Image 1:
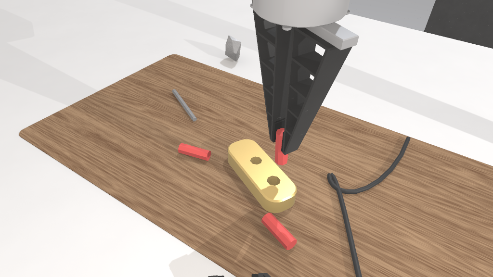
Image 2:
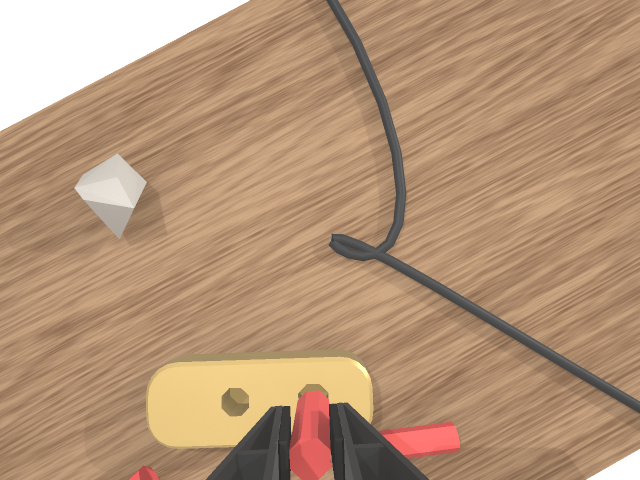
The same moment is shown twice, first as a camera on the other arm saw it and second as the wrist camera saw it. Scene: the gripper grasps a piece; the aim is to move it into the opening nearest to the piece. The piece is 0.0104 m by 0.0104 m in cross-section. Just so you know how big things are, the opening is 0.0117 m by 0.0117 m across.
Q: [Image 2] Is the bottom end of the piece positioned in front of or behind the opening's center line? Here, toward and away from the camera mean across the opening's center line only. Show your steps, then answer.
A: Image 2: tip at (313, 406), opening at (313, 399)
Image 1: tip at (281, 160), opening at (273, 180)
Let g be the gap along the axis, d the offset away from image 2's camera, and s the offset to the right in image 2
s ≈ 0.2 mm
In image 2 it looks 2.2 mm out along the axis: 0.31 g + 0.95 d = 2.2
In image 1 it looks 17.7 mm out along the axis: 0.69 g - 0.39 d - 0.6 s = 17.7
Solving: g = 22.9 mm, d = -5.2 mm
Answer: In front

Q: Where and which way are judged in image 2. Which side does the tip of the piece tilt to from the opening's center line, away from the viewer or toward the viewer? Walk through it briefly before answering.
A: Tip at (313, 406)
30 mm back along its center line: (310, 454)
If it were straight, that would be at (310, 447)
The difference has a component of 7.7 px away from the viewer
At about 4.03 px/mm, that's 7.7 / 4.03 = 1.9 mm
Its rear end leans asin(1.9 / 30) = 4° that way, so its tip points toward the viewer
Answer: Toward

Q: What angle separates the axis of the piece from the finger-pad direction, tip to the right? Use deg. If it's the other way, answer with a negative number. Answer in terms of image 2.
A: 3

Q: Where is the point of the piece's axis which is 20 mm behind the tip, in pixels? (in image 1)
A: (282, 143)

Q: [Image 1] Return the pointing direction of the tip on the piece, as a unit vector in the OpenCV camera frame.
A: [0.02, 0.76, 0.65]

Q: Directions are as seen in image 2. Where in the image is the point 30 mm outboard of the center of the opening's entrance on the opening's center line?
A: (311, 431)

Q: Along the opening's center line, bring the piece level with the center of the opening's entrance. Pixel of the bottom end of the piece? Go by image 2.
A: (315, 386)

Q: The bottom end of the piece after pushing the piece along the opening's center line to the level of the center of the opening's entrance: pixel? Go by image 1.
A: (278, 179)

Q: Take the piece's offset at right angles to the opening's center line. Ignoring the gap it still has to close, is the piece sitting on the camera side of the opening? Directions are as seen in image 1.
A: No

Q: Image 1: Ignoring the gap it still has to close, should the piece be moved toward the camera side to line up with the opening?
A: Yes

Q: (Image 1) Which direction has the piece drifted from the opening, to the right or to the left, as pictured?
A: It has drifted to the right.
